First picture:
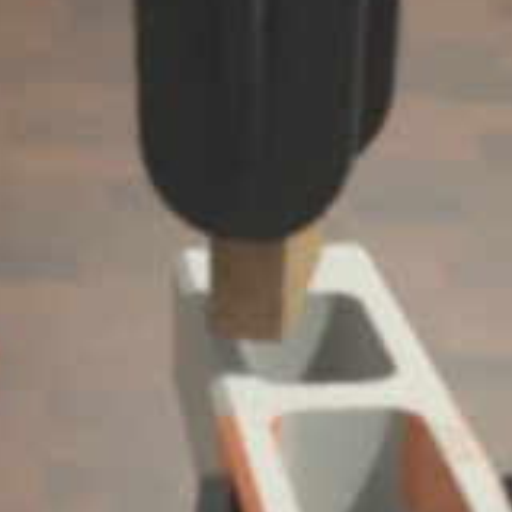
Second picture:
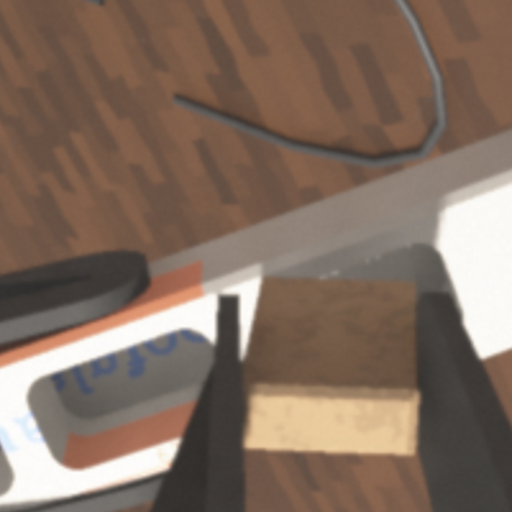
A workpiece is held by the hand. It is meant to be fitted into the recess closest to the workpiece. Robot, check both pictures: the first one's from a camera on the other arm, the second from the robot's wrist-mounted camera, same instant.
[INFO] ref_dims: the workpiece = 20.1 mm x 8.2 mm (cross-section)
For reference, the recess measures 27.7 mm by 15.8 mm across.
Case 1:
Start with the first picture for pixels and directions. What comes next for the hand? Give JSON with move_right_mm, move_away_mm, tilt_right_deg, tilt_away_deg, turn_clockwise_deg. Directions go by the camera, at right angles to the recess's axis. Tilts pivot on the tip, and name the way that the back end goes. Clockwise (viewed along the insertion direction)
{"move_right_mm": 4.8, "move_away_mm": 2.5, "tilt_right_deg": -2, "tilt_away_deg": 7, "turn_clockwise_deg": -21}
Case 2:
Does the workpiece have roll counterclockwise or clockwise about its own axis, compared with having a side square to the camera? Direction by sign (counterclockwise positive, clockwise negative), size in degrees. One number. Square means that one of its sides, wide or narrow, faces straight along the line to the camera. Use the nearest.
-12
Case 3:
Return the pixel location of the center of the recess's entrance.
(309, 335)
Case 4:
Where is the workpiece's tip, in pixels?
(265, 301)
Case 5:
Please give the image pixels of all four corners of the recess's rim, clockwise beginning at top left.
(223, 293), (356, 289), (405, 381), (255, 387)
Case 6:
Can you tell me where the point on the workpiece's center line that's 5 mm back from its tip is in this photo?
(267, 260)
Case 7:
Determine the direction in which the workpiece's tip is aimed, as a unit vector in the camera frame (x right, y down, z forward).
[-0.03, 0.89, 0.46]
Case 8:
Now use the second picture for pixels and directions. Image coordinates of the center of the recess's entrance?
(358, 320)
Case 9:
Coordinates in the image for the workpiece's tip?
(337, 304)
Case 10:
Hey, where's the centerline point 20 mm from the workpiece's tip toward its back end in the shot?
(330, 373)
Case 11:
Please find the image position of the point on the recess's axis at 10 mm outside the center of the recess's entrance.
(365, 350)
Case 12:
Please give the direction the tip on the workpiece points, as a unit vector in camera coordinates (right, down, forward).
[0.13, -0.29, 0.95]
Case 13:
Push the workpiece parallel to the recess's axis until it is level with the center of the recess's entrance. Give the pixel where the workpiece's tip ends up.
(334, 291)
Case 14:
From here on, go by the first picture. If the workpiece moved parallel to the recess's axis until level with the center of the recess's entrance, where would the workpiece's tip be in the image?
(264, 342)
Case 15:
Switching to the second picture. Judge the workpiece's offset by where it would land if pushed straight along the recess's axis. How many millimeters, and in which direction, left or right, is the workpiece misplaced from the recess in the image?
2.4 mm, left
